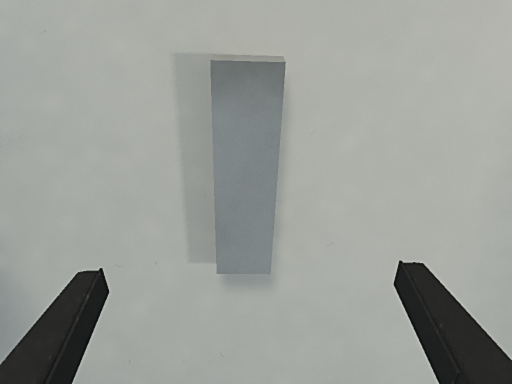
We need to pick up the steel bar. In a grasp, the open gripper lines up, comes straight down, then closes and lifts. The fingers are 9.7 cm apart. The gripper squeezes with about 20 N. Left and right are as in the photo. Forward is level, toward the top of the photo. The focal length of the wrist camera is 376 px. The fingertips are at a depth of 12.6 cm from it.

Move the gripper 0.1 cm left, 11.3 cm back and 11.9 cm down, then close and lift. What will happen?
The fingers miss it, and close on air.

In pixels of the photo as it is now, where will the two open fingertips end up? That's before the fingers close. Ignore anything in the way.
(185, 275) and (312, 272)
